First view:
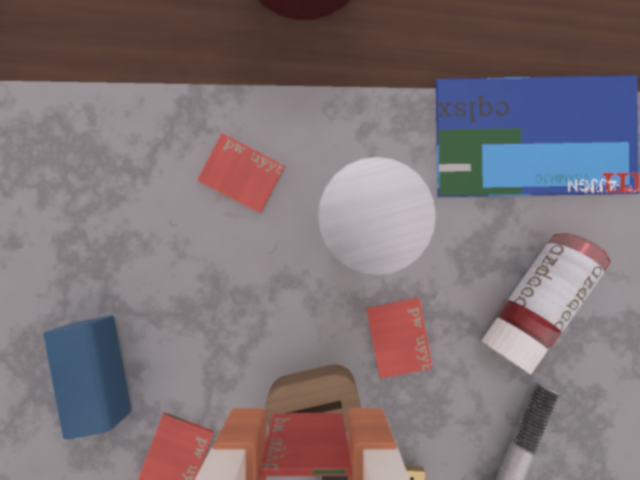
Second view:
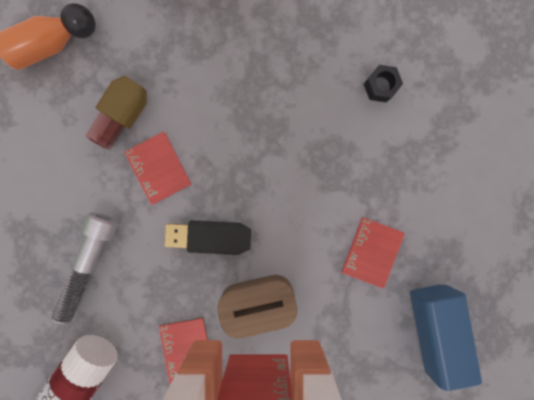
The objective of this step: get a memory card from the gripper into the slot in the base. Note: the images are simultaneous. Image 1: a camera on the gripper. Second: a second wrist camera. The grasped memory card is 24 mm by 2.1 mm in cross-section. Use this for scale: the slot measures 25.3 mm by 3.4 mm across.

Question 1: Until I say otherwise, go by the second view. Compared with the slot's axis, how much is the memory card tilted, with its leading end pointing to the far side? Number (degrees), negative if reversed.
+0.3
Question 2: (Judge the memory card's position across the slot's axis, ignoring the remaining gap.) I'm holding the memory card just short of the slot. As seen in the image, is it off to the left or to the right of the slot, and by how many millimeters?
To the right, 1.5 mm
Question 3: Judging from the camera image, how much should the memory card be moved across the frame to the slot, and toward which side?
1.5 mm toward the left
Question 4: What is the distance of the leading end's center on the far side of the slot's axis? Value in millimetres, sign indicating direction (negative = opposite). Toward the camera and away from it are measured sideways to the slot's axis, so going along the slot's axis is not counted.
+10.3
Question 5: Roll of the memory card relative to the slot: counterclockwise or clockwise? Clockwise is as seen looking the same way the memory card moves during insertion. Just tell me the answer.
Clockwise
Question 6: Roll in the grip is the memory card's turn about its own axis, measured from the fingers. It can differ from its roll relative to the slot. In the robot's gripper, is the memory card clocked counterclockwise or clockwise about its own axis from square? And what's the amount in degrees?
0.0°
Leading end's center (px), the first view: [307, 415]
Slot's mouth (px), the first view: [311, 411]
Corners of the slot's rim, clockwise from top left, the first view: [281, 414], [340, 400], [342, 408], [283, 421]
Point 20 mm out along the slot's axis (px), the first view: [310, 435]
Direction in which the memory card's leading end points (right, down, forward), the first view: [-0.01, -0.01, 1.00]
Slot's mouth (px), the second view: [258, 309]
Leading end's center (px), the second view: [258, 356]
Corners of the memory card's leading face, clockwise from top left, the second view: [229, 353], [287, 354], [287, 359], [229, 358]
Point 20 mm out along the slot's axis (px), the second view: [257, 324]
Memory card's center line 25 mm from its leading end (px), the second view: [255, 392]
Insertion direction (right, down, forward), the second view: [0.00, 0.00, 1.00]
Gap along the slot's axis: 27.0 mm
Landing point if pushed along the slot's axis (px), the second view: [260, 329]
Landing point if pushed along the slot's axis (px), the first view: [310, 386]
